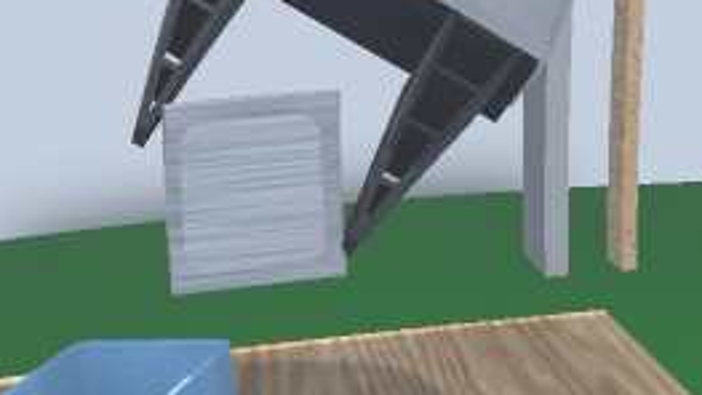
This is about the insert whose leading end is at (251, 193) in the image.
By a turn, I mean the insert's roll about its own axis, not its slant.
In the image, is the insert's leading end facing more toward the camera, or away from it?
toward
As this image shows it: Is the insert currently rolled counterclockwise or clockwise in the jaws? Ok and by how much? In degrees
31 degrees counterclockwise
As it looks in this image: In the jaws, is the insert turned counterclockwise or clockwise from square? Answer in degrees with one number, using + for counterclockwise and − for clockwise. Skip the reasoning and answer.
31
